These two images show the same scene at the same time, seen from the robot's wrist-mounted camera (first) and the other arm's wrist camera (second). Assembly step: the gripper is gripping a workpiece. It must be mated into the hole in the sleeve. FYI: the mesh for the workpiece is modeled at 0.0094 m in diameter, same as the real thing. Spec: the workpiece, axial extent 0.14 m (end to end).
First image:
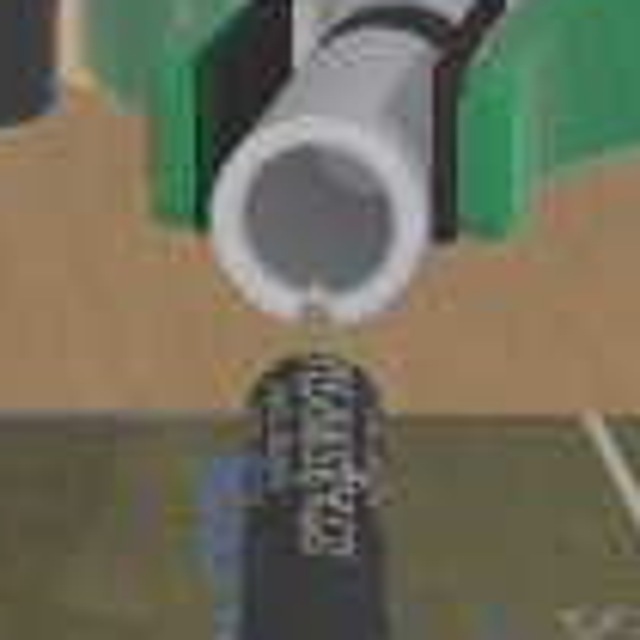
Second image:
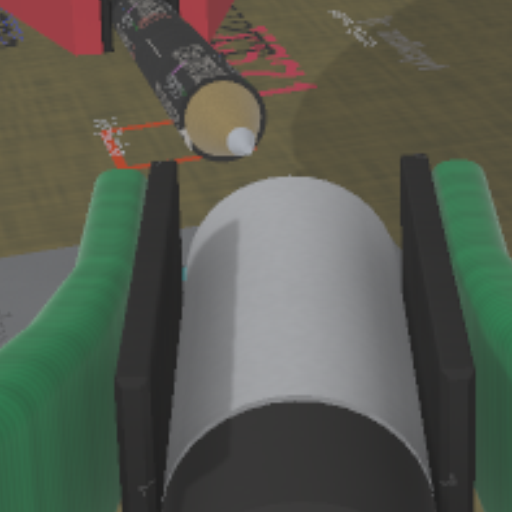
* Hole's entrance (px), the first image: (315, 224)
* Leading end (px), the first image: (314, 288)
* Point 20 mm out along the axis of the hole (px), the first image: (273, 289)
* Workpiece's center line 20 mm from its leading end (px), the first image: (314, 417)
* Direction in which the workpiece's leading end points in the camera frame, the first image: [0.00, -0.50, 0.87]
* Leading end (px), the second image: (247, 149)
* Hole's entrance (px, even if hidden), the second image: (292, 271)
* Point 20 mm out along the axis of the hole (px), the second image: (289, 180)
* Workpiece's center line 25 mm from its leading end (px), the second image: (216, 110)
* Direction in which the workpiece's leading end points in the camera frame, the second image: [0.16, 0.13, -0.98]
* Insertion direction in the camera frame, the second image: [0.01, 0.32, -0.95]
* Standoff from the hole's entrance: 24.5 mm
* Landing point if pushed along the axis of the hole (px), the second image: (244, 257)
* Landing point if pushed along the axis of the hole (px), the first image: (363, 208)
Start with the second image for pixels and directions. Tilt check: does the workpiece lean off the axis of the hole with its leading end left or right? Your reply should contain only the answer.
Right
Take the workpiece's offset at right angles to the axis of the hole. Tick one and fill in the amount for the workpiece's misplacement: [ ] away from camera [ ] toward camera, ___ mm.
Toward camera, 1.3 mm
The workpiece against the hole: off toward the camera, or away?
toward the camera
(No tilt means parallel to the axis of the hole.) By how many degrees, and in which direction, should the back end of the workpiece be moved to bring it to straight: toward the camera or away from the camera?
11°, toward the camera
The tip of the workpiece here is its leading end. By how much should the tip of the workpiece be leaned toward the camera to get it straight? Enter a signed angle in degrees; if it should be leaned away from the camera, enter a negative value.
-11°
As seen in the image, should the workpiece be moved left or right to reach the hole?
Right
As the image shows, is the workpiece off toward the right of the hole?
No
